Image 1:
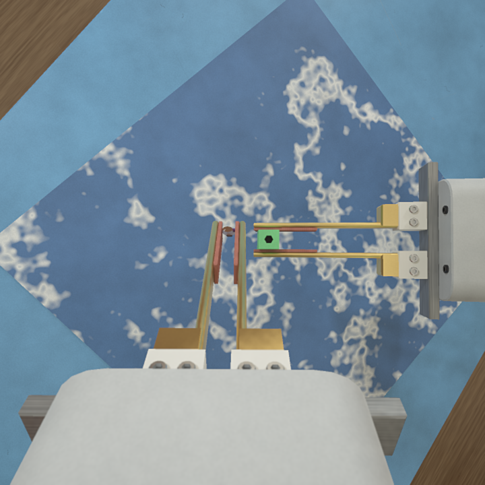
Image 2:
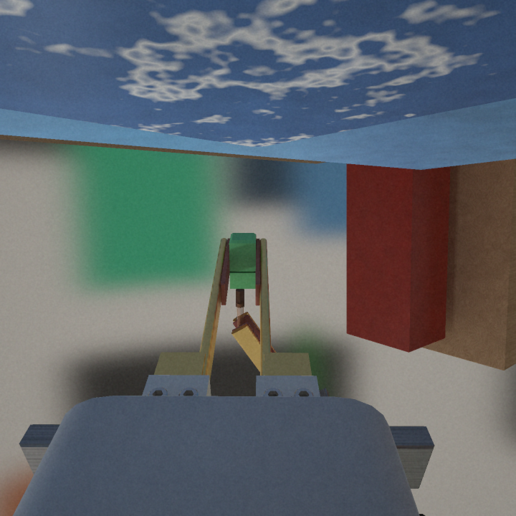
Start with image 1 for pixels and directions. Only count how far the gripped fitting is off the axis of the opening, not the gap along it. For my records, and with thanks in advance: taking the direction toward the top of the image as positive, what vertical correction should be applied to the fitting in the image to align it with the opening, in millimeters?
-3.1 mm

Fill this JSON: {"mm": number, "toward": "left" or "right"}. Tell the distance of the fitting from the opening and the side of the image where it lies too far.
{"mm": 24.0, "toward": "left"}
